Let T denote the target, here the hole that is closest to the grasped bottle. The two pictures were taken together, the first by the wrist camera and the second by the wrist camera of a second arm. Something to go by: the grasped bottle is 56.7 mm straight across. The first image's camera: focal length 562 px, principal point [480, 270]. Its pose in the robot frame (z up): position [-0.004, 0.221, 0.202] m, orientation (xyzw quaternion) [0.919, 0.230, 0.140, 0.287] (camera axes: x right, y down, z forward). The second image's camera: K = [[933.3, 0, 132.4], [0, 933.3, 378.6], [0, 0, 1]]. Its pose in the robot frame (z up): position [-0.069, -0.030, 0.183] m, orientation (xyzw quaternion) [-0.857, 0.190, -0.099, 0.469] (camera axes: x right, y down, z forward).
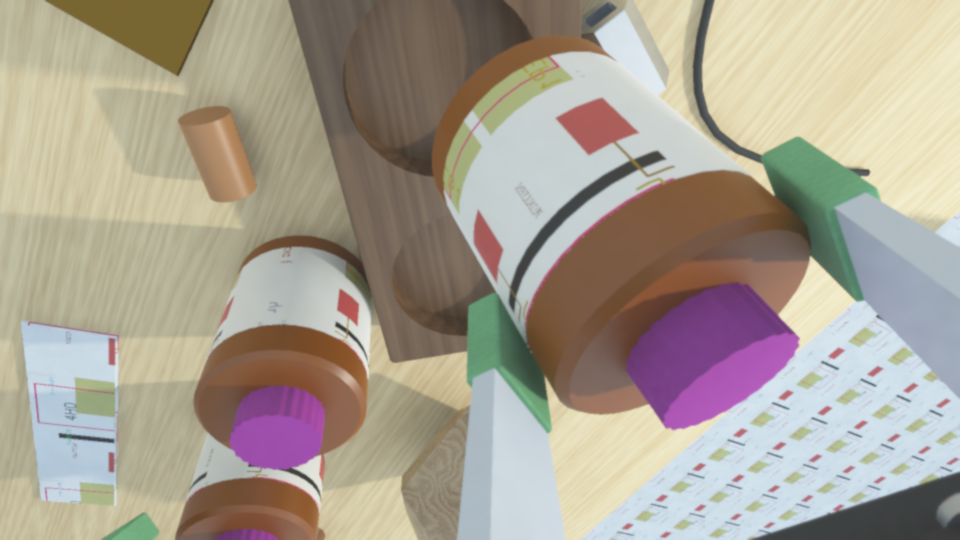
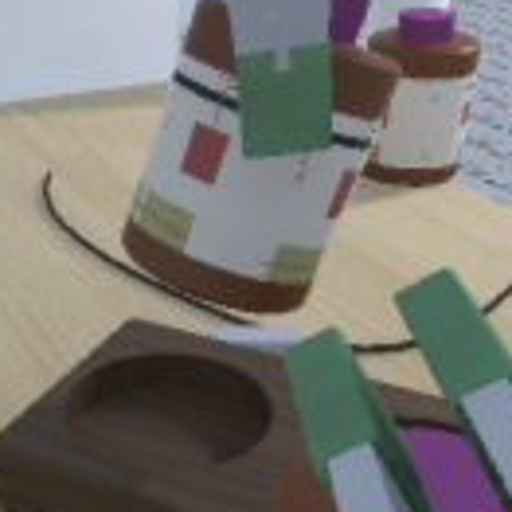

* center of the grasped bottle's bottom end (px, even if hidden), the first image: [528, 136]
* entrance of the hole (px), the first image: [444, 88]
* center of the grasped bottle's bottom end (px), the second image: [211, 273]
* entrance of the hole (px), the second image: [168, 406]
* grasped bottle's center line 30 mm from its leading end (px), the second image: [247, 175]
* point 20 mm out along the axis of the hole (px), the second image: [168, 349]
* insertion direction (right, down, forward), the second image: [0.01, 0.84, 0.54]
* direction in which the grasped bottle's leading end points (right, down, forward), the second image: [-0.30, 0.86, 0.41]
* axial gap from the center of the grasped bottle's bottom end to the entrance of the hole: 36.5 mm
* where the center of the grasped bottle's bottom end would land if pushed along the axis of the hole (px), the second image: [207, 378]
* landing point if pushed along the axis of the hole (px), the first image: [506, 90]
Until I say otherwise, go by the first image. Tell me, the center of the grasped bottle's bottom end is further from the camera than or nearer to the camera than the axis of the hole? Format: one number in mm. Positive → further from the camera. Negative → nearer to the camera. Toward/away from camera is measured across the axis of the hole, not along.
8.0
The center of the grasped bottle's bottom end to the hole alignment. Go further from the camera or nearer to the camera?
nearer
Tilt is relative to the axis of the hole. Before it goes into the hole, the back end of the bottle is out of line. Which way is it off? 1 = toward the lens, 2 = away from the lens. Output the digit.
2
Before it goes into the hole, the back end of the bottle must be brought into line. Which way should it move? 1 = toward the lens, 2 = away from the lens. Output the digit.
1
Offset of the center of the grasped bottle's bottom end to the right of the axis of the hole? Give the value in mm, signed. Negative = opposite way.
18.4
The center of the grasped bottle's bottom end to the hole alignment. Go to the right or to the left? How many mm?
left, 18.4 mm
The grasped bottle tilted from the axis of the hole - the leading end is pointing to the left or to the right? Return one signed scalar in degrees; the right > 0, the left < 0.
-11
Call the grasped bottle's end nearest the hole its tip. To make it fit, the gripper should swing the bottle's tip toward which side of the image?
Right
